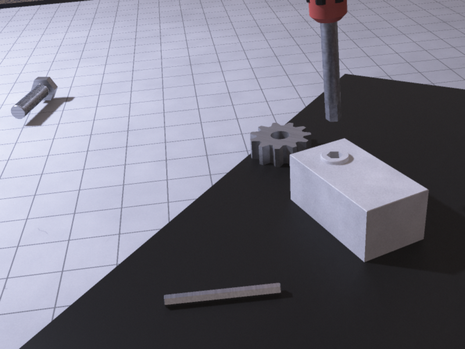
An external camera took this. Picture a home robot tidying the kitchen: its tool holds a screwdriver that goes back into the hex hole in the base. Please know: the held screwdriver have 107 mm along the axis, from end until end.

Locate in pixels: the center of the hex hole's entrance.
(334, 154)

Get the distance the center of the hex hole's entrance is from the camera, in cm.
33.4 cm

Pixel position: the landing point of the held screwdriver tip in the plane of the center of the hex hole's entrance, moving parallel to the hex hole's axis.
(333, 152)

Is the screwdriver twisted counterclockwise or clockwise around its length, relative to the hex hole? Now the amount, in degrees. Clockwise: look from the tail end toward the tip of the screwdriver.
Can't tell exactly from this view: somewhere between 13° clockwise and 17° counterclockwise. A closer look or another angle would help.

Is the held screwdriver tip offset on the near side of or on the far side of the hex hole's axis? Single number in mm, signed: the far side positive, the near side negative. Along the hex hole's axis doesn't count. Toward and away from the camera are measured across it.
3.2

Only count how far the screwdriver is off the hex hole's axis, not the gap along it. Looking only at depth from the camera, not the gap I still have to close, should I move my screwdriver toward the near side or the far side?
Toward the near side.
